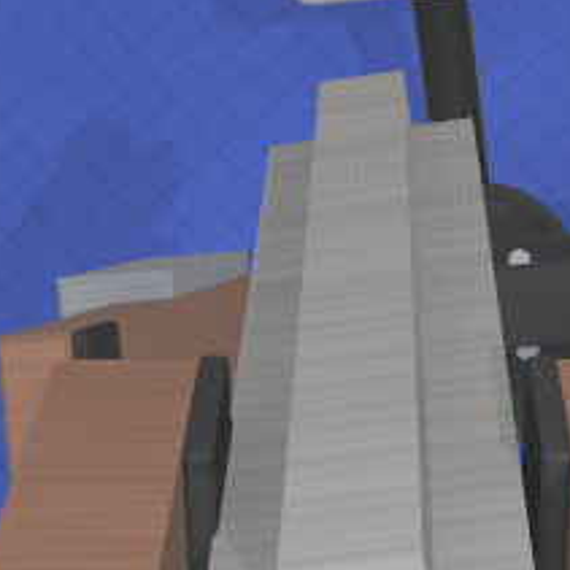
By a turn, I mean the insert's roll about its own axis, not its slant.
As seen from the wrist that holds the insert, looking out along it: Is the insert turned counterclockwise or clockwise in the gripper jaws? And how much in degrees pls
Counterclockwise, 9°

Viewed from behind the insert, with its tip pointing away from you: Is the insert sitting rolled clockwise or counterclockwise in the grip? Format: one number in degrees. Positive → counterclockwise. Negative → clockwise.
9

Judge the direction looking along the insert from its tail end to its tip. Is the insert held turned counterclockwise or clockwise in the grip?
Counterclockwise

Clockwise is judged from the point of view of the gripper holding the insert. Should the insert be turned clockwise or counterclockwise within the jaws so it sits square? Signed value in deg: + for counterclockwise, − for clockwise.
-9

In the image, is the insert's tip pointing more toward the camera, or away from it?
Away
